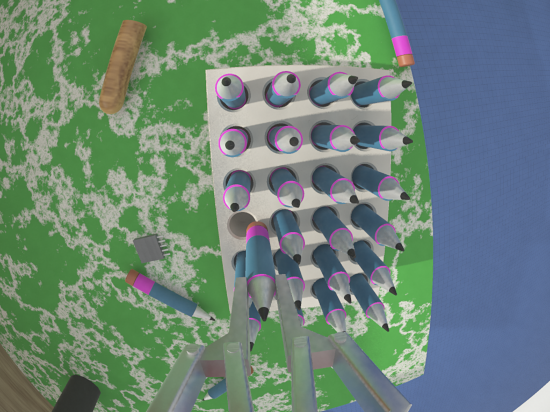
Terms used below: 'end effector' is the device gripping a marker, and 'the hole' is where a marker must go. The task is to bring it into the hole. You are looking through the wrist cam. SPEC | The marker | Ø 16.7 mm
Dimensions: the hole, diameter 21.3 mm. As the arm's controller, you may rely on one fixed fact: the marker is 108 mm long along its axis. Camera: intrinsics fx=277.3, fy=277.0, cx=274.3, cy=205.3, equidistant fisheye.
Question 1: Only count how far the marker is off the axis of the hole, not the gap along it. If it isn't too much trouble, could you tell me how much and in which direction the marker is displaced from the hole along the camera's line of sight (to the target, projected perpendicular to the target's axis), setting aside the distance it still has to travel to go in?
3.7 mm away from the camera

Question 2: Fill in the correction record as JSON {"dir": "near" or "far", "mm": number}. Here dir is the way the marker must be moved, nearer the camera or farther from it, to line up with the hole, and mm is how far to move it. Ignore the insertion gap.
{"dir": "near", "mm": 3.7}

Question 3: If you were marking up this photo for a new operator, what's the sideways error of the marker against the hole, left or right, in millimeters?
Right, 11.3 mm

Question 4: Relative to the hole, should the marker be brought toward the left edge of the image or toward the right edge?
It should be brought toward the left edge.

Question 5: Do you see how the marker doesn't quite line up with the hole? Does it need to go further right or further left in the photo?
It needs to go further left.
